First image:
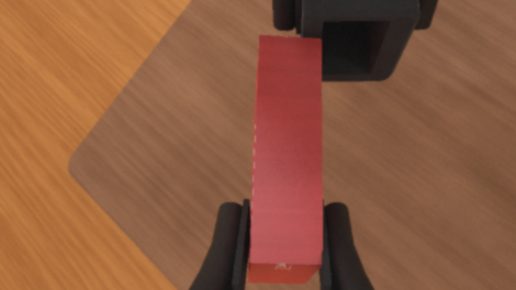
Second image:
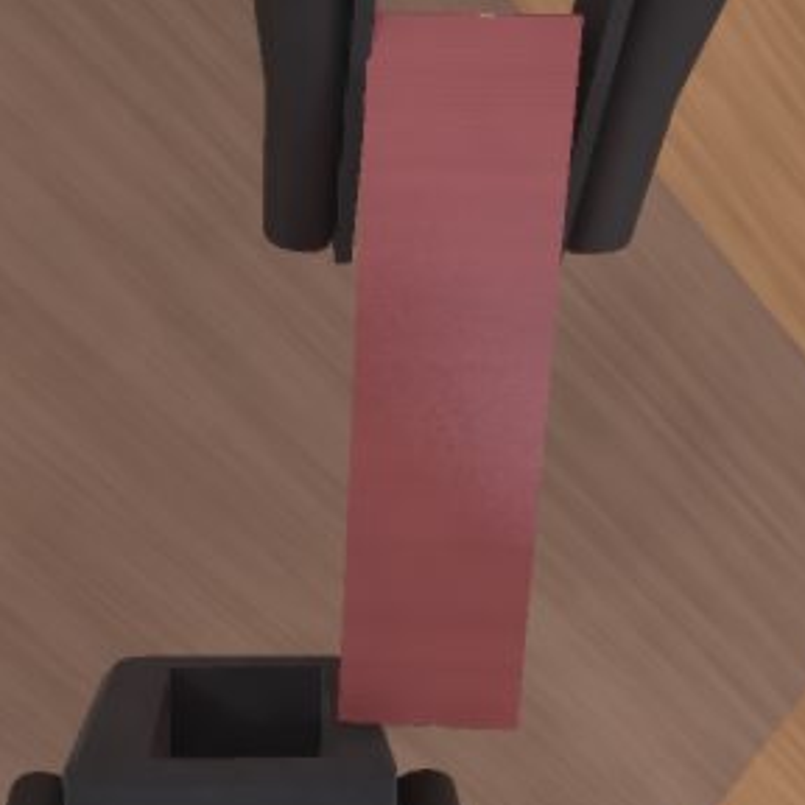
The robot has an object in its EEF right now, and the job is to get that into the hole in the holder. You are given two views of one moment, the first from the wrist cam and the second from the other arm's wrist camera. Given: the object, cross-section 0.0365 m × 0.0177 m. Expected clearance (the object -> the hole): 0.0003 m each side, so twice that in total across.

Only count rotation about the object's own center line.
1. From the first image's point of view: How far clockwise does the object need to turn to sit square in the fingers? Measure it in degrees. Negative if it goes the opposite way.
-5
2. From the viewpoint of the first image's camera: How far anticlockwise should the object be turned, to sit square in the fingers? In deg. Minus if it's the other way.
5
